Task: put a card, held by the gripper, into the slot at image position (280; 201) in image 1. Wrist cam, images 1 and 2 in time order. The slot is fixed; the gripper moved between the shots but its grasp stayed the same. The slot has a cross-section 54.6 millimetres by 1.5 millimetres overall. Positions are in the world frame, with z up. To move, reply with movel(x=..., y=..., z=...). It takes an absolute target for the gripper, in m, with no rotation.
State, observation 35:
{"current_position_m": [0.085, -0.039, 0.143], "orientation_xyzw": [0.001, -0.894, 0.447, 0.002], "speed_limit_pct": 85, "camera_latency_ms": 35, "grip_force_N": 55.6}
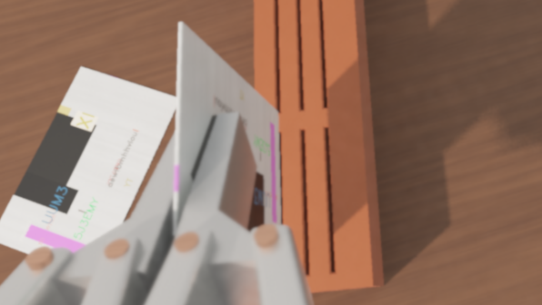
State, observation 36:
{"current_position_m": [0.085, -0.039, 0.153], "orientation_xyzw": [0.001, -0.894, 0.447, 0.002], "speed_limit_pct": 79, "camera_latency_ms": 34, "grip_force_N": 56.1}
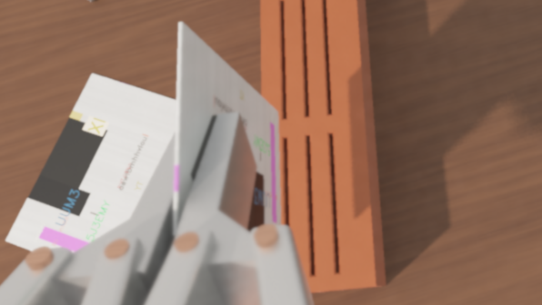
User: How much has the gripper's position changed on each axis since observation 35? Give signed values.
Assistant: [0.000, 0.000, 0.010]

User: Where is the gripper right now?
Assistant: [0.085, -0.039, 0.153]

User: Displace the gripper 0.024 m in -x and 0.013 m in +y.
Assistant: movel(x=0.061, y=-0.026, z=0.153)
